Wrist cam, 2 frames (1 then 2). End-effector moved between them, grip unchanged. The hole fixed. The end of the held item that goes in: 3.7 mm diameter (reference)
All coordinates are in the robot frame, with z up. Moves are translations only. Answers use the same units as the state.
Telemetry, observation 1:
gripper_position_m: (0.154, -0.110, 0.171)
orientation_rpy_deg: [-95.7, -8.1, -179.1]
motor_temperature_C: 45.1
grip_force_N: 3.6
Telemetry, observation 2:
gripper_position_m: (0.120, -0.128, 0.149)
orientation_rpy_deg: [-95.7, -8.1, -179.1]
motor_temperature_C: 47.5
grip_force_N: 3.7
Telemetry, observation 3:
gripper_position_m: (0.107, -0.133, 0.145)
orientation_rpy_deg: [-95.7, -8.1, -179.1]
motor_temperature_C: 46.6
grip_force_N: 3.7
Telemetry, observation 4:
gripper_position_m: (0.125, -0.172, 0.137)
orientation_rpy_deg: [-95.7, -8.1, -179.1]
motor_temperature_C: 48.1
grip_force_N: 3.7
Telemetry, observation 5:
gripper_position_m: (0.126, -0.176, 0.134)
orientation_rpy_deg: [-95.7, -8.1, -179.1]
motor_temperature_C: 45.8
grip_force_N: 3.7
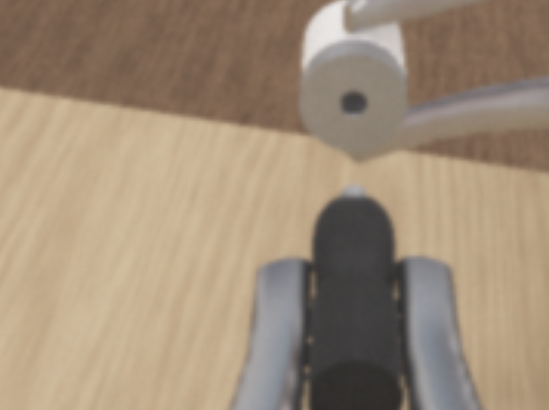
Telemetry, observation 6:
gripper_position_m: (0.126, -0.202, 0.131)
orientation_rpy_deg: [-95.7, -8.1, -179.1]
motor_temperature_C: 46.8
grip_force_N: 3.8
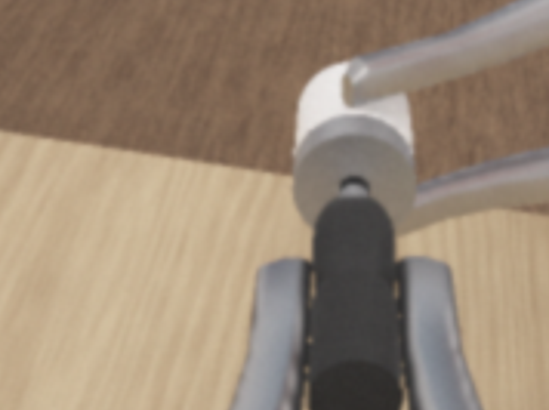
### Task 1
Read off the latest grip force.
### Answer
3.8 N
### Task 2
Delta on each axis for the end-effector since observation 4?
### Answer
(0.001, -0.030, -0.006)
